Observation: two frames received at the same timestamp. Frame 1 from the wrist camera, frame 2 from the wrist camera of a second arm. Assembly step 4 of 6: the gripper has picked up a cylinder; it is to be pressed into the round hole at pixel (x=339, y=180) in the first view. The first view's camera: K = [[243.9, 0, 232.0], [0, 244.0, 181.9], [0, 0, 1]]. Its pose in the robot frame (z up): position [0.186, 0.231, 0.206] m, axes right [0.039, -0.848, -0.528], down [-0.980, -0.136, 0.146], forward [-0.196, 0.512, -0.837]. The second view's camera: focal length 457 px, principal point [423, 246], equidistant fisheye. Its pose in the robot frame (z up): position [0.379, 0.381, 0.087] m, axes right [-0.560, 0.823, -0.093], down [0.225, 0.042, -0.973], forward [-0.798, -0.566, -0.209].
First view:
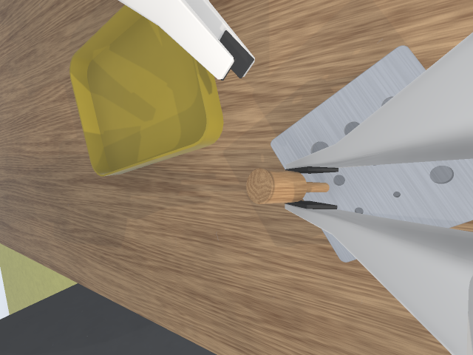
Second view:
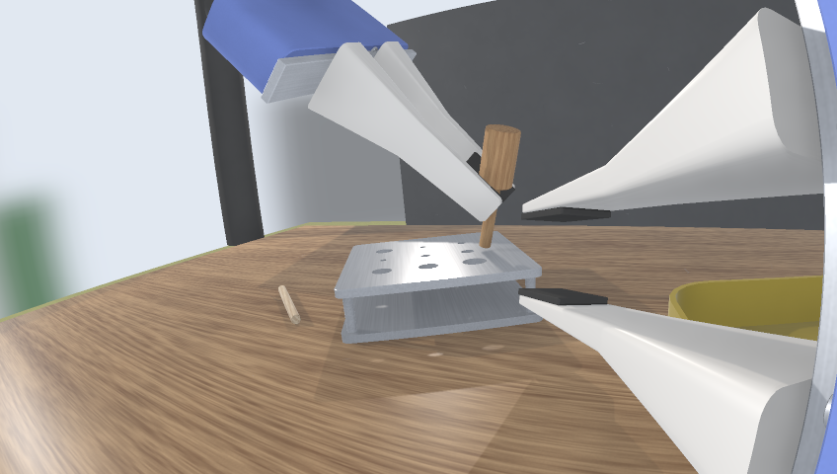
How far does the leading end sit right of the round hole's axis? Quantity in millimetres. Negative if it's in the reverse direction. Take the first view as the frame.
-8.5
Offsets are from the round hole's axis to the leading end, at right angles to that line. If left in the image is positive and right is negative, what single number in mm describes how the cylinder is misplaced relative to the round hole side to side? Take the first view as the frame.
+8.5 mm
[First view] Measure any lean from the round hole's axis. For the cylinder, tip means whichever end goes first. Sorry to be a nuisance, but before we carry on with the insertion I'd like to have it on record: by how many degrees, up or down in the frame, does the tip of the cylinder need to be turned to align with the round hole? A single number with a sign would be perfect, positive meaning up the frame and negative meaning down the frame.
+8°
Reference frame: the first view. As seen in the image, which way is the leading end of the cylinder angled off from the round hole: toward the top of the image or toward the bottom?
bottom
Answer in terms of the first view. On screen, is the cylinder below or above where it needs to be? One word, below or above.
below
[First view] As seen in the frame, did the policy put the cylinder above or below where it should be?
Below
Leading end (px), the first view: [324, 187]
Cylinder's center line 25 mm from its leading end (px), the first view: [305, 187]
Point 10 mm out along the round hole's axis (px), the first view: [336, 182]
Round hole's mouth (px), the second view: [467, 251]
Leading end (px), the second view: [484, 245]
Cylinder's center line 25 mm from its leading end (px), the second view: [491, 205]
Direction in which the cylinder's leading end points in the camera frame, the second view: [-0.09, 0.88, 0.47]
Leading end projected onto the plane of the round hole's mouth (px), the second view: [485, 249]
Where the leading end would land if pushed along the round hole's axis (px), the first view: [325, 187]
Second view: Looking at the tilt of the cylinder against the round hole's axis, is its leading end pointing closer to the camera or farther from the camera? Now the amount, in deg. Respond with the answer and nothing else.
15° farther
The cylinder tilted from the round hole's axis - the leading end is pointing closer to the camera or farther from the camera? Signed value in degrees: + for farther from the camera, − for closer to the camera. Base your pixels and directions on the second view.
+15
